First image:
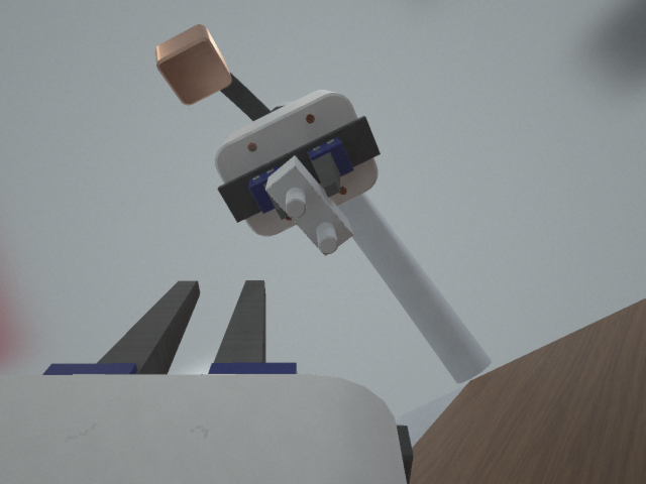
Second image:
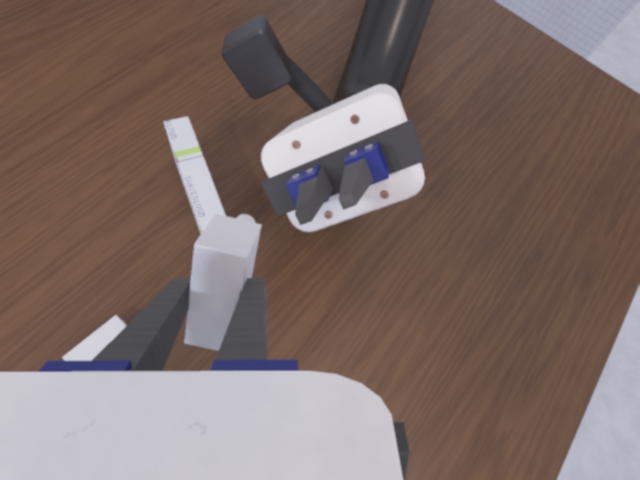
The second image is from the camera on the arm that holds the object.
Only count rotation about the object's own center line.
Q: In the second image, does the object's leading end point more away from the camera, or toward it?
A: Away
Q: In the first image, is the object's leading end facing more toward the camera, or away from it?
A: Toward
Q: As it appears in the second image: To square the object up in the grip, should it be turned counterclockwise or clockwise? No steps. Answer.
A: Counterclockwise
